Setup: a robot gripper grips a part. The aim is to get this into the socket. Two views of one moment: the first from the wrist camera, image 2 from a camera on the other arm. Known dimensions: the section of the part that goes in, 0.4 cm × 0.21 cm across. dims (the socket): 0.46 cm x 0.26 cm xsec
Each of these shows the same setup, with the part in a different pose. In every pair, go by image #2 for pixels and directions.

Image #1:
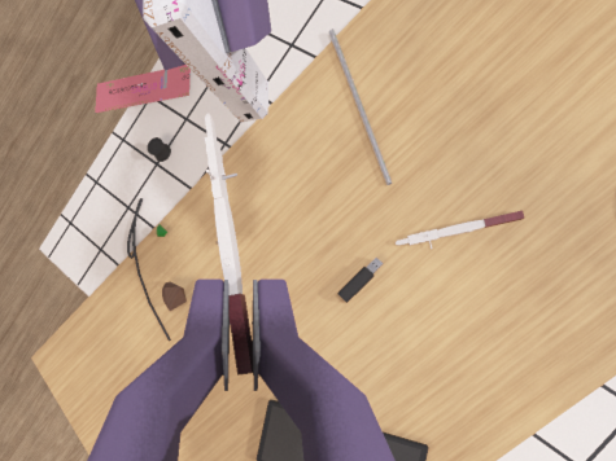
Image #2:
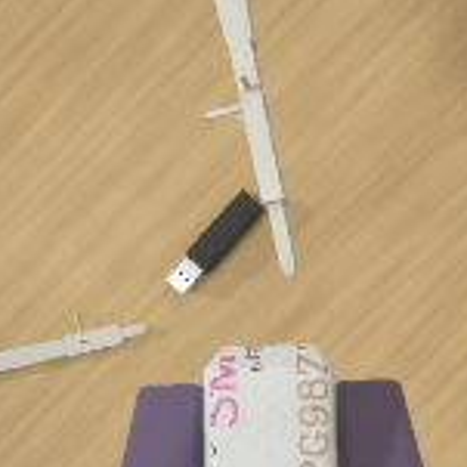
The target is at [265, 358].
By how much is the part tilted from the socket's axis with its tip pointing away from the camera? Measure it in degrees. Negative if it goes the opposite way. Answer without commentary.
1

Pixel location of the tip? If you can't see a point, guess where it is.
[290, 277]

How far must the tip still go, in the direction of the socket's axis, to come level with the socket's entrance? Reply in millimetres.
11.6 mm

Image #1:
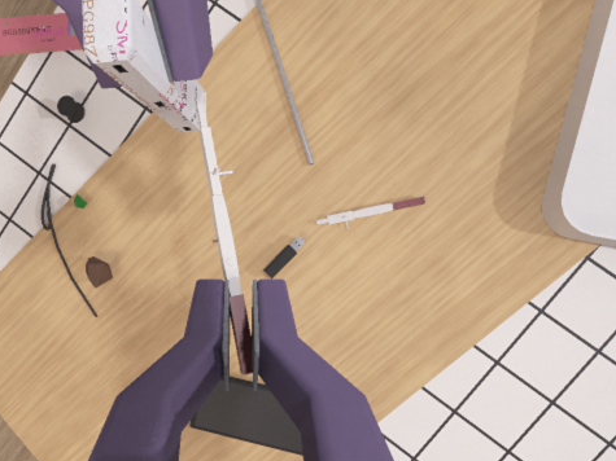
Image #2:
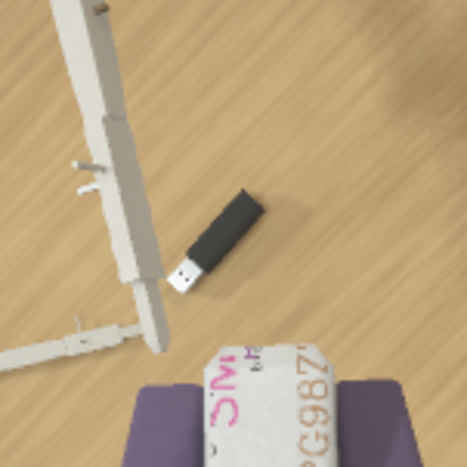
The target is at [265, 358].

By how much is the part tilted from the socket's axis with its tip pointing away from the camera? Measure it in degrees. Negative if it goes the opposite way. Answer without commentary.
3

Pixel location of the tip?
[161, 352]

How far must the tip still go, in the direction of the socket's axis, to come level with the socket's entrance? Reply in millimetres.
1.1 mm

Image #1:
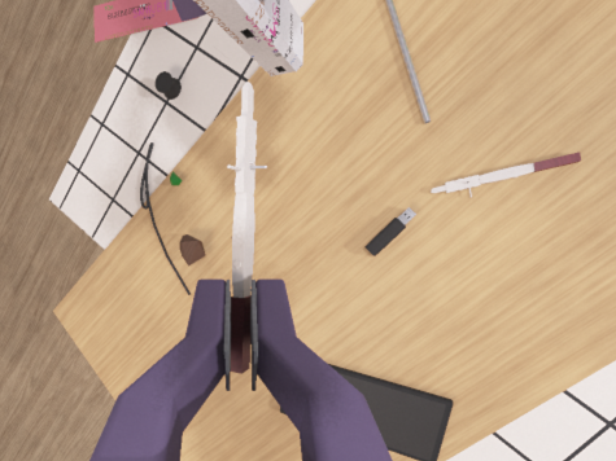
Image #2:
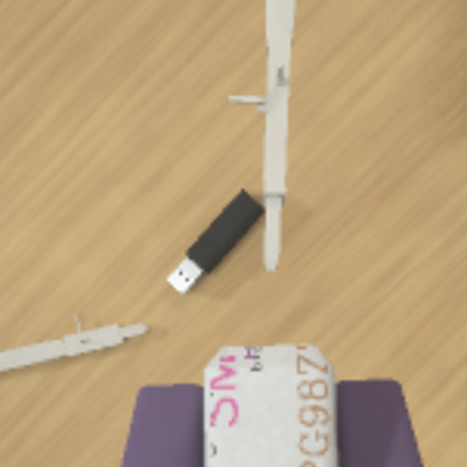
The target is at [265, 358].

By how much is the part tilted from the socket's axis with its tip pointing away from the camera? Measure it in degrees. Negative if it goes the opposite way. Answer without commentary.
-2

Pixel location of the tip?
[270, 271]

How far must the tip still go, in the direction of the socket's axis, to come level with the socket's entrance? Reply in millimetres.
12.8 mm

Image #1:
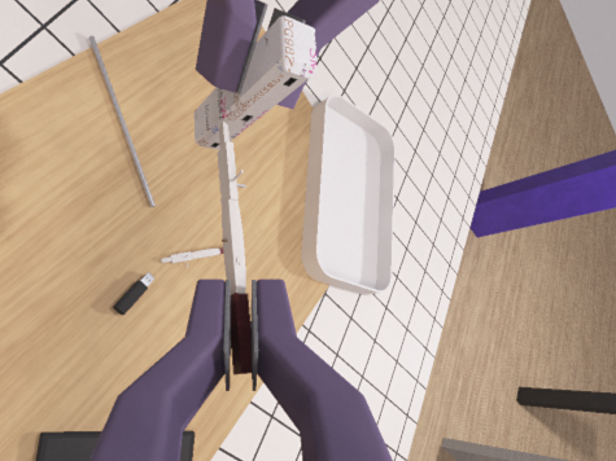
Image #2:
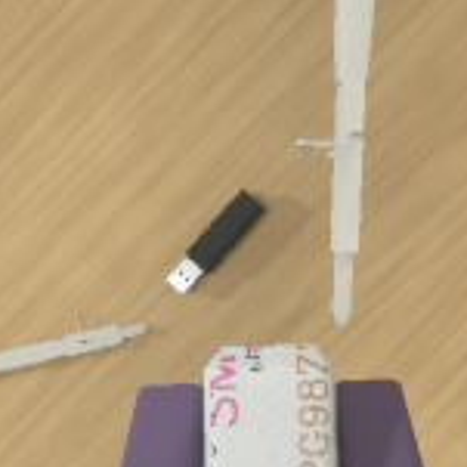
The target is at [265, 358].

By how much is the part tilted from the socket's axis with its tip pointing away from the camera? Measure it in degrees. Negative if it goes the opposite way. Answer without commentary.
10

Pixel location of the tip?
[340, 325]

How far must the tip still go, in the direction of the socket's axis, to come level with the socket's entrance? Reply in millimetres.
4.5 mm
